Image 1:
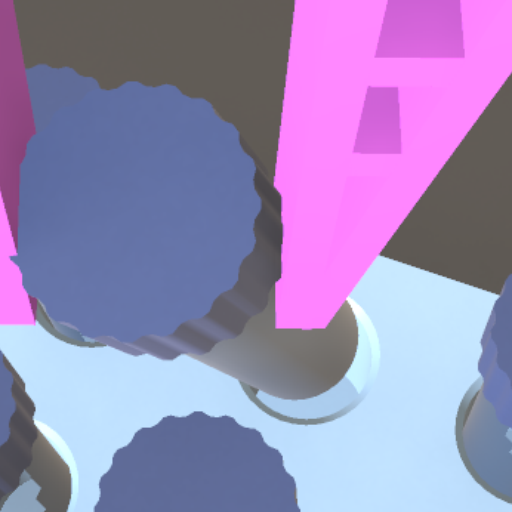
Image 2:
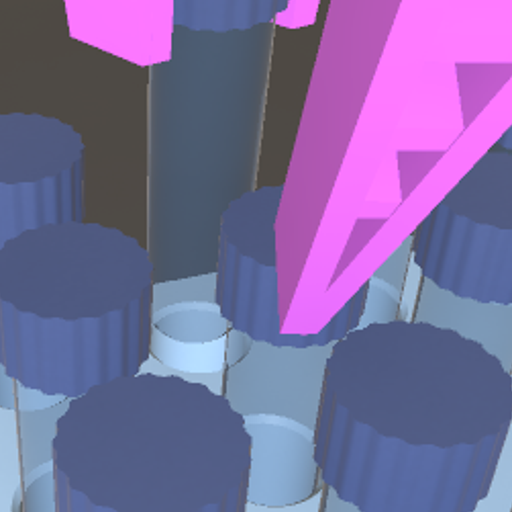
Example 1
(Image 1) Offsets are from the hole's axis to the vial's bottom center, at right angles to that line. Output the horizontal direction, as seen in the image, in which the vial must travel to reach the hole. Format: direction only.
right

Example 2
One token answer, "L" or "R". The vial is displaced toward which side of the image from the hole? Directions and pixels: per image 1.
L

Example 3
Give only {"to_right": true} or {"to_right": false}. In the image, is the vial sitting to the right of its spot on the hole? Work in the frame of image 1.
{"to_right": false}

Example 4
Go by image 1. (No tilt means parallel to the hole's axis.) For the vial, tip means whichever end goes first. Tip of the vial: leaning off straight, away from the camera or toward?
Away

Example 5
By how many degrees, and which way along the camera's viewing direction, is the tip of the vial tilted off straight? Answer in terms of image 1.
9° away from the camera

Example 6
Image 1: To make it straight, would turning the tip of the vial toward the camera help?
Yes

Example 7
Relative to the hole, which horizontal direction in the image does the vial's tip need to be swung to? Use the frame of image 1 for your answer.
Left

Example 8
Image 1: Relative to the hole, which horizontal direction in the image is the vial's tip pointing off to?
Right

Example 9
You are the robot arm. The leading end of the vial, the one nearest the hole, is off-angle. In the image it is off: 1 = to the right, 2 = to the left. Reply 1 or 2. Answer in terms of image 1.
1
